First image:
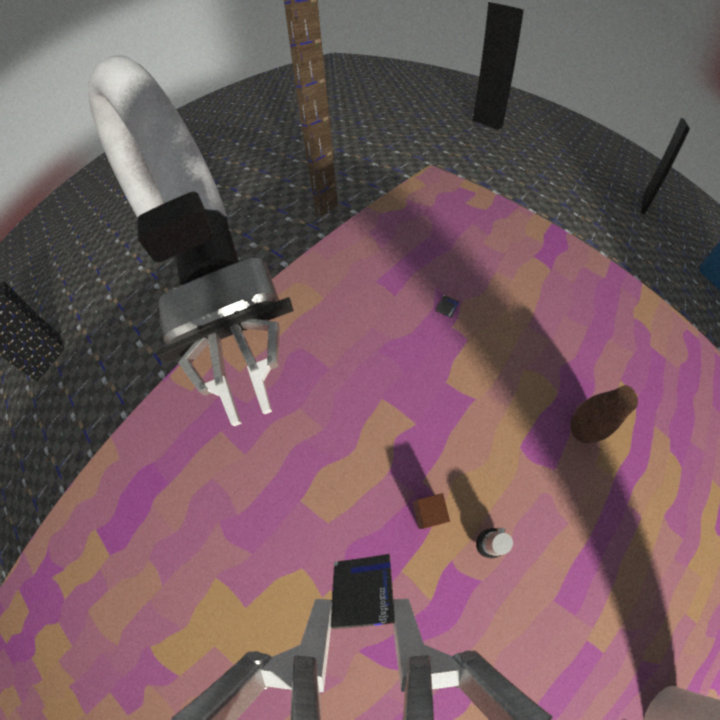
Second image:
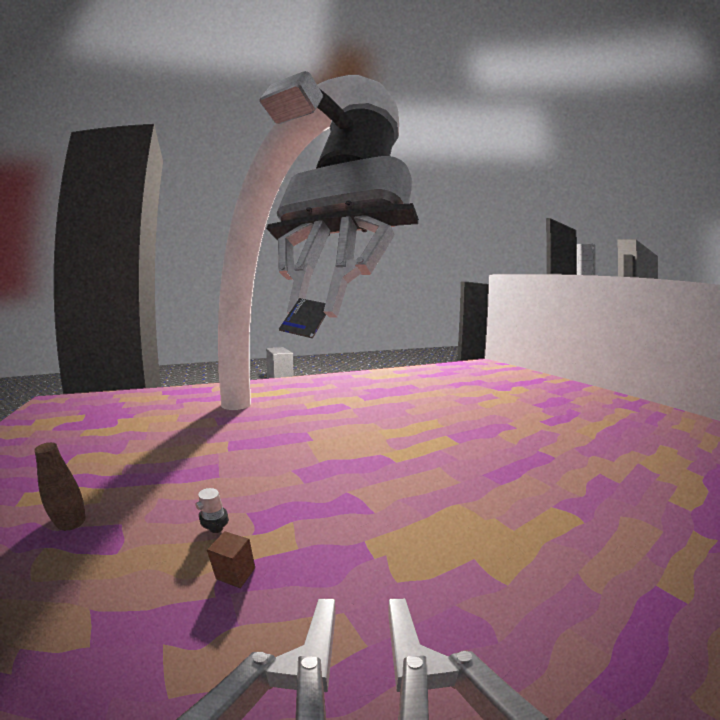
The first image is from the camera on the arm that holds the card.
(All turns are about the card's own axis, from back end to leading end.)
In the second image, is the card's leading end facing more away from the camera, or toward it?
toward
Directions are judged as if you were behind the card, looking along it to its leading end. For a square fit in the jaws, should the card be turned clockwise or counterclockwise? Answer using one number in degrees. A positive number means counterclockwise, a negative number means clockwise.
-15
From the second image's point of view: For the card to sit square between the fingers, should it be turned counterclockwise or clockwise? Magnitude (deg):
15° counterclockwise
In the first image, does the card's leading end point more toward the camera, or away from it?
away
